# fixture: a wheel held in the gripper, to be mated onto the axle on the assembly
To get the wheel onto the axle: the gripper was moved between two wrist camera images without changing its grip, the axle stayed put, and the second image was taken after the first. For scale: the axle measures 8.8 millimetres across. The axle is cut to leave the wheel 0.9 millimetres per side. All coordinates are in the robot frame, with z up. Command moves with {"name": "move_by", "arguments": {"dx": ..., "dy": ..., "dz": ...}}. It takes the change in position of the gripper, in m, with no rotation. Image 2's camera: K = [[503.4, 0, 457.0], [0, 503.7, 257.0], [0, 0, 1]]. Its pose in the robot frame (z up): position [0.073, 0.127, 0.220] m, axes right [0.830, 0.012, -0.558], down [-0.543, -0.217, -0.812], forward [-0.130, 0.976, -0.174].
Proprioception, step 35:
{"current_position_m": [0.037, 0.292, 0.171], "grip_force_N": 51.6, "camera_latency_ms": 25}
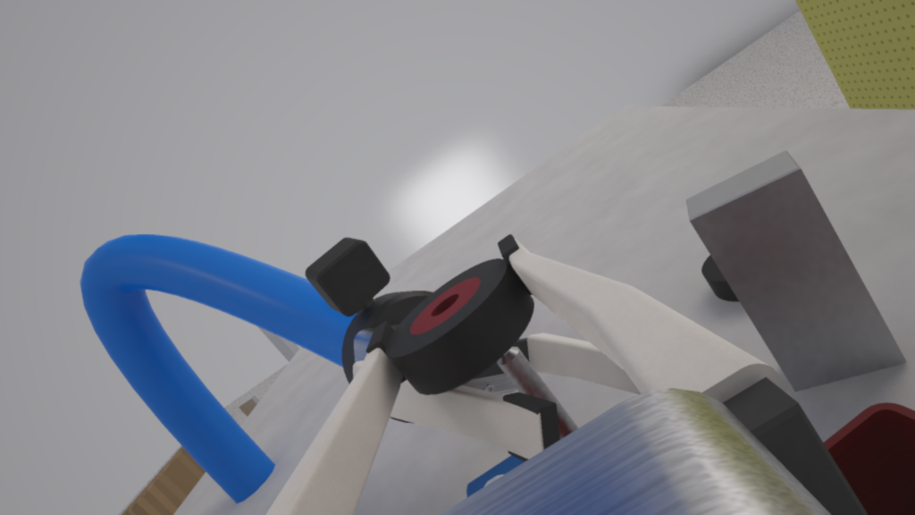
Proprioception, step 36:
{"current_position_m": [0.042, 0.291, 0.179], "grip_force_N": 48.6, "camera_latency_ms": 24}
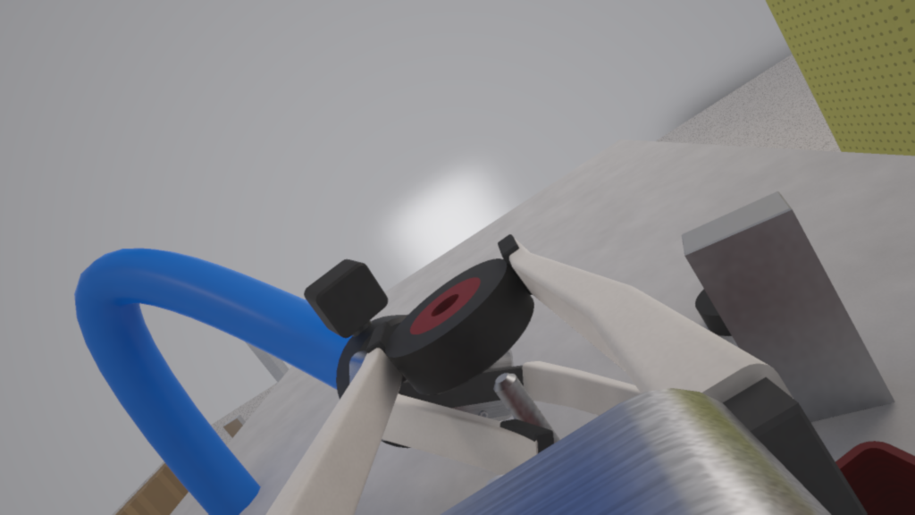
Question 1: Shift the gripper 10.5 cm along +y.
{"name": "move_by", "arguments": {"dx": 0.000, "dy": 0.105, "dz": 0.000}}
